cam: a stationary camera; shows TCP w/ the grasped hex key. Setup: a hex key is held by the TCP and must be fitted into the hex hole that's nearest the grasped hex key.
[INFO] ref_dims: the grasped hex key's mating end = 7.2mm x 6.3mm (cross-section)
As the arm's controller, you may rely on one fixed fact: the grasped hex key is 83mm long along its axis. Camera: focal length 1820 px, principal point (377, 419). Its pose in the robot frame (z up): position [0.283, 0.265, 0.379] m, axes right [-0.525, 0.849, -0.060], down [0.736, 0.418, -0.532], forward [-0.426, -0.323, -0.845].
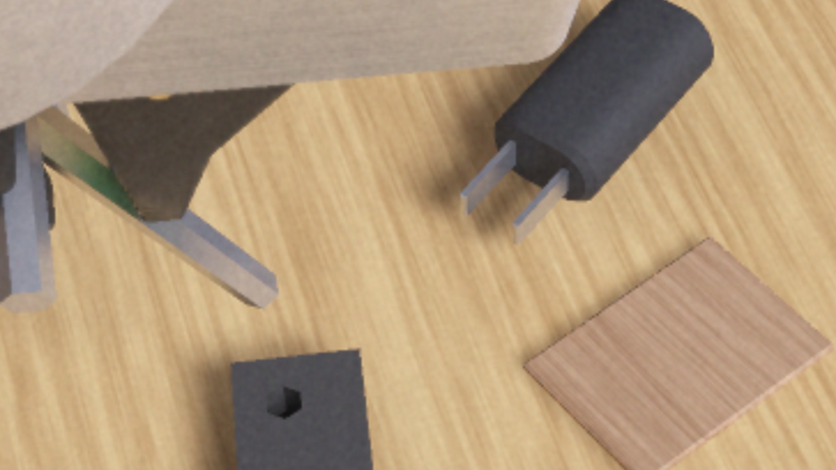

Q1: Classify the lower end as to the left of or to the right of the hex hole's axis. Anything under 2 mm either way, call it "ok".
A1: ok
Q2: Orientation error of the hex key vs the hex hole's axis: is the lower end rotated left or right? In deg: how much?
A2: 20° right
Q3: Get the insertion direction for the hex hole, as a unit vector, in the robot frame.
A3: [0.00, 0.00, -1.00]
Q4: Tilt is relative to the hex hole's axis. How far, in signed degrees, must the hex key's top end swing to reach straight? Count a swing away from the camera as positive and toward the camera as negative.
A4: +13°
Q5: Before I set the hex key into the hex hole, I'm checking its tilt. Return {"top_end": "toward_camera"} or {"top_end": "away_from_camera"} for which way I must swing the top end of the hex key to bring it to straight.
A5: {"top_end": "away_from_camera"}
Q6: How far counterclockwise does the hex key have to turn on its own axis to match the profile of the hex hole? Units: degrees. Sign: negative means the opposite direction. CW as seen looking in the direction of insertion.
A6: 0
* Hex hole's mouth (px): (283, 402)
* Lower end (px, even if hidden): (261, 290)
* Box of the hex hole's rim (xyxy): [266, 386, 301, 418]
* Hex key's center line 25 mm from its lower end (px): (195, 242)
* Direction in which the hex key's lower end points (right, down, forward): [0.36, 0.24, 0.90]
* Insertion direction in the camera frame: [0.06, 0.53, 0.84]
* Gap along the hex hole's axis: 35 mm
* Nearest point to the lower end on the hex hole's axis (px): (262, 290)
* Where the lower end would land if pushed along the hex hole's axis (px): (283, 402)
